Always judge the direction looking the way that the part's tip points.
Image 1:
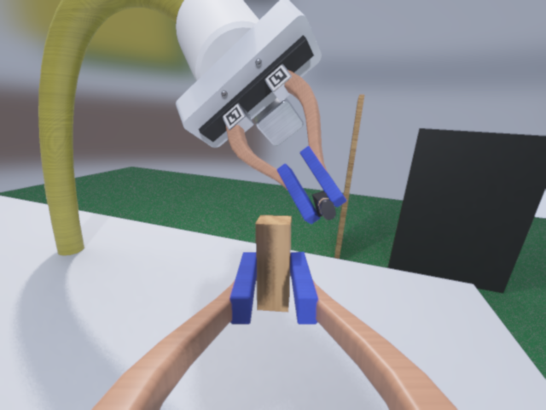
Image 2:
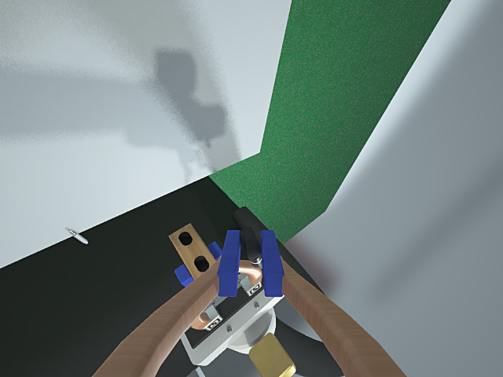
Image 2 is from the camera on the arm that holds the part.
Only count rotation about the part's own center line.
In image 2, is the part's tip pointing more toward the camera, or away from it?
away
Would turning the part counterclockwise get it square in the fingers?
no
